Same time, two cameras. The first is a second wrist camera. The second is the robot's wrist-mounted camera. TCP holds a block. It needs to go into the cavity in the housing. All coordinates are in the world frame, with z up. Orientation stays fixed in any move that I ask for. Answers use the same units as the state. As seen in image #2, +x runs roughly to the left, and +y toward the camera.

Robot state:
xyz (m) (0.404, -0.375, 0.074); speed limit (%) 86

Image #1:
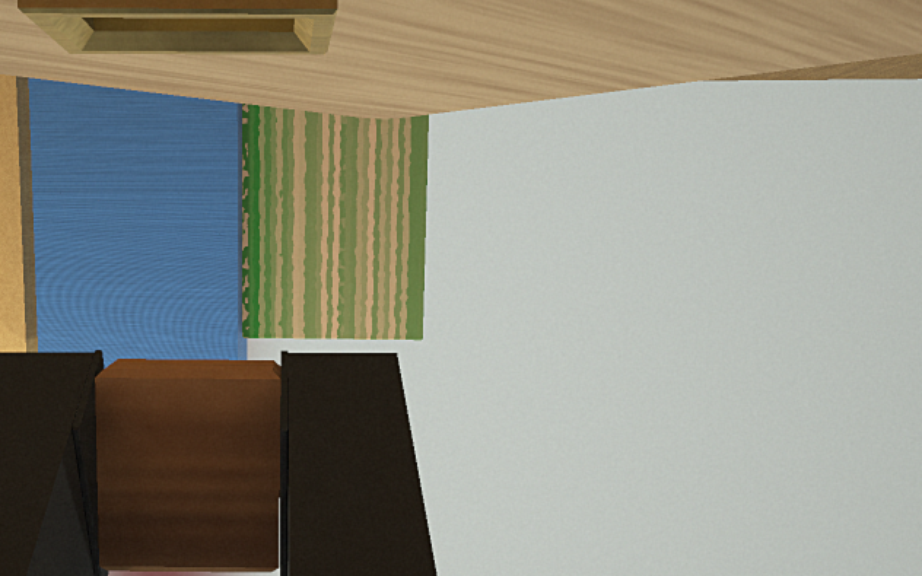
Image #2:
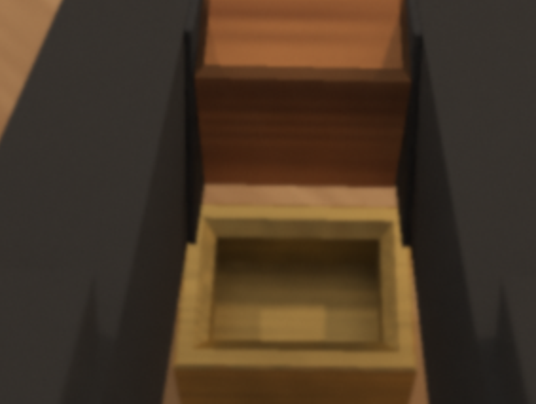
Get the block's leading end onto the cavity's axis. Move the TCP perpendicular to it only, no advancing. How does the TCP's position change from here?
(0.000, 0.001, 0.000)

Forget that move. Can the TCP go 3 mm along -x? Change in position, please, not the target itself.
(-0.003, 0.000, 0.000)
